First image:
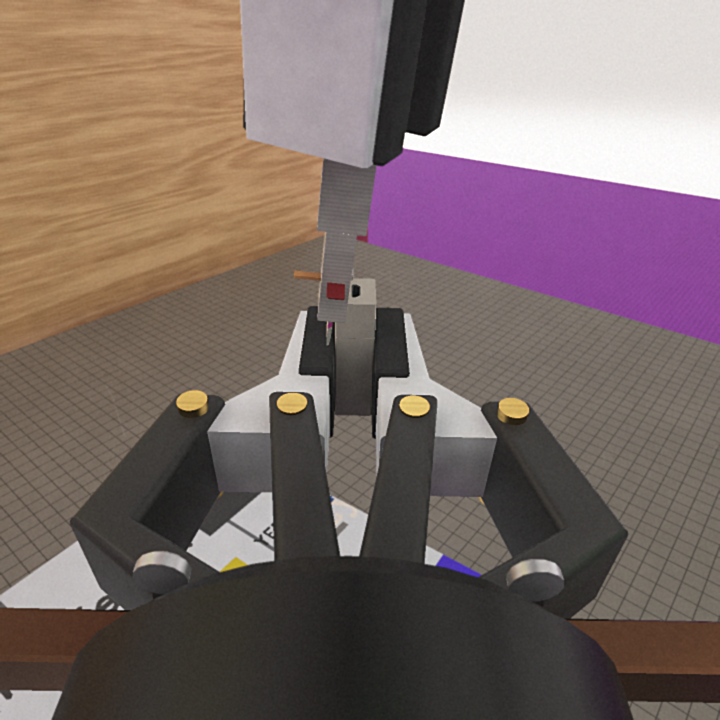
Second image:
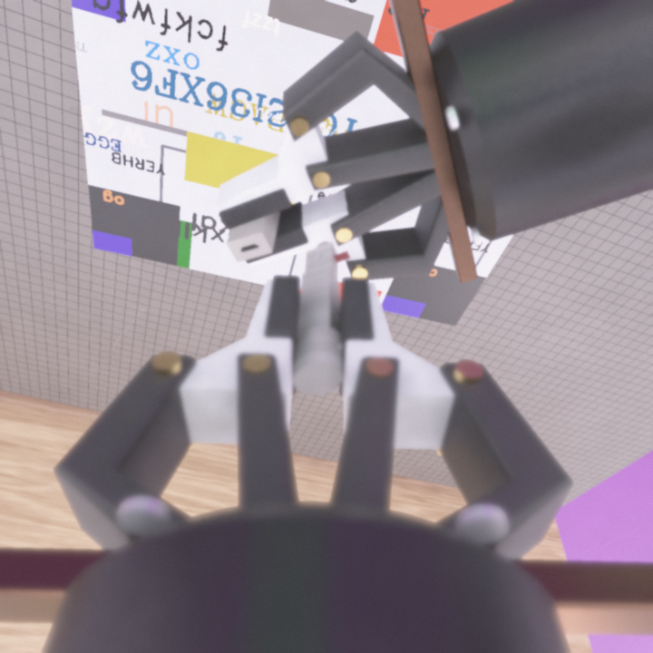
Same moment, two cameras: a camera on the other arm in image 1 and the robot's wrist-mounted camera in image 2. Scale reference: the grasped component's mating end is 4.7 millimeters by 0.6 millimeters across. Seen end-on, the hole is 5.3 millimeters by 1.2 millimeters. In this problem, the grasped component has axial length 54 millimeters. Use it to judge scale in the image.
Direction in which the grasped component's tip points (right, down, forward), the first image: [-0.13, 0.80, 0.58]
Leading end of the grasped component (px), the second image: (322,242)
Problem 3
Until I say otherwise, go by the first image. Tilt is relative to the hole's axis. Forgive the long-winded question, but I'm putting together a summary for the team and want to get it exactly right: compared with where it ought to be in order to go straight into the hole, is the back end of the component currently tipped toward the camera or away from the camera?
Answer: Toward
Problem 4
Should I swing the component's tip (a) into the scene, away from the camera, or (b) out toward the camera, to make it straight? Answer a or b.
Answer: b
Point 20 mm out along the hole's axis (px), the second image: (237,294)
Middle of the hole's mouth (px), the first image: (356,290)
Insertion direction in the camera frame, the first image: [-0.03, 0.85, 0.52]
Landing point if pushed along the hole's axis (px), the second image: (322,240)
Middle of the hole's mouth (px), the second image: (249,247)
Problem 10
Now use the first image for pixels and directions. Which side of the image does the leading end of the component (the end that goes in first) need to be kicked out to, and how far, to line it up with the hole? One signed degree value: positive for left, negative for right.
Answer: -6°
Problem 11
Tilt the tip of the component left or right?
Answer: Right
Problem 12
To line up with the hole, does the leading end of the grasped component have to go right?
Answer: Yes
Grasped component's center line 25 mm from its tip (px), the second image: (320,293)
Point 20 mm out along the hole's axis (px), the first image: (358,177)
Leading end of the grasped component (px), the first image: (327,340)
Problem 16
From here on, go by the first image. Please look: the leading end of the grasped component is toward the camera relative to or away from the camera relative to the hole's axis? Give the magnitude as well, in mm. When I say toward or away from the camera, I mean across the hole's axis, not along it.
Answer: 20 mm toward
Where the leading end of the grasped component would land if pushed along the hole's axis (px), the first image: (327,346)
